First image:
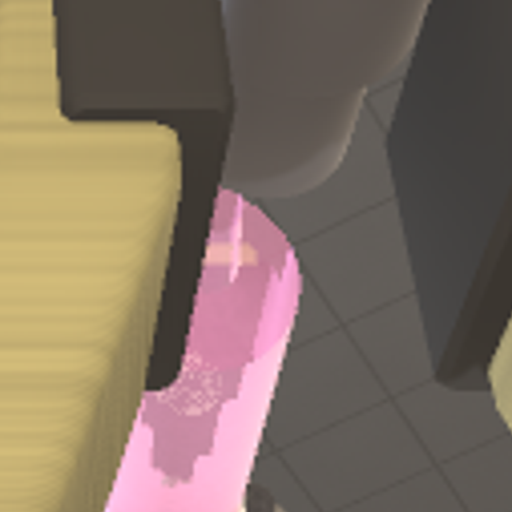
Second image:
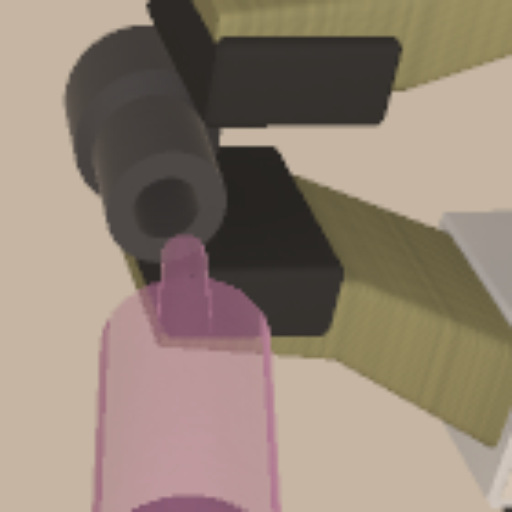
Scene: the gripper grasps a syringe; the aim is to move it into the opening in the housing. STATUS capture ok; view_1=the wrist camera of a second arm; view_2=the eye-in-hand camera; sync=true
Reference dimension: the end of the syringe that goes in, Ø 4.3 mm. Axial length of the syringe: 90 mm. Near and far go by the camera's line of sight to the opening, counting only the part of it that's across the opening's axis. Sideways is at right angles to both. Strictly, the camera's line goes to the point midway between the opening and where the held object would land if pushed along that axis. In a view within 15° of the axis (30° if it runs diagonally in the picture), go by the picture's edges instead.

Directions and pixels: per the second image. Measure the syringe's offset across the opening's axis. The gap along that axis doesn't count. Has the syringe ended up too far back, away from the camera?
No

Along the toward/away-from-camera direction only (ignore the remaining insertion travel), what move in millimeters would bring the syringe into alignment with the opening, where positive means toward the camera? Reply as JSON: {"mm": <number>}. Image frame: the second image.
{"mm": -1.2}

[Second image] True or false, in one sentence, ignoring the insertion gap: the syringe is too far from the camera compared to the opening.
False, it is not too far from the camera.

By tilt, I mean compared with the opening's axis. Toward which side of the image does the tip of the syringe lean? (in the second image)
Right

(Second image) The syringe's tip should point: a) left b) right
a

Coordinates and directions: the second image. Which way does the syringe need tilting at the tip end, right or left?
Left
